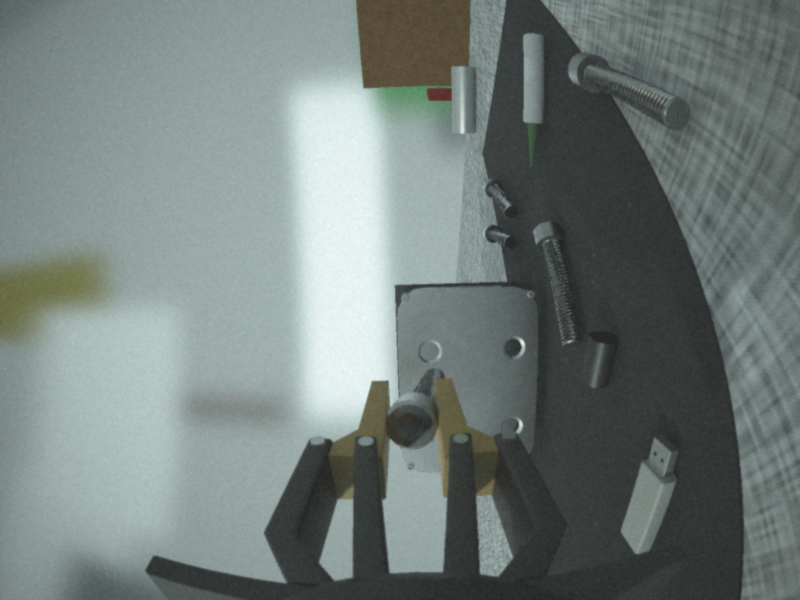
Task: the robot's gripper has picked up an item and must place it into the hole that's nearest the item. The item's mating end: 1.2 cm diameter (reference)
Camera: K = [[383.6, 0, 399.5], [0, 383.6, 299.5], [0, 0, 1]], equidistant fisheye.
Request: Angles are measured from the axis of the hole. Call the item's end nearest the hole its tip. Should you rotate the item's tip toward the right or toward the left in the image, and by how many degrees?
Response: Toward the left, 10°
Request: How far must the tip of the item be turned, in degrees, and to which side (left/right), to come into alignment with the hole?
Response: 10 degrees, left
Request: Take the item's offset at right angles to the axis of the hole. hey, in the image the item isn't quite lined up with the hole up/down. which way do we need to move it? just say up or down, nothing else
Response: up
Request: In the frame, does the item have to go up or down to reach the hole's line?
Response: It has to go up in the frame.
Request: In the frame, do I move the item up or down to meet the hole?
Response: up
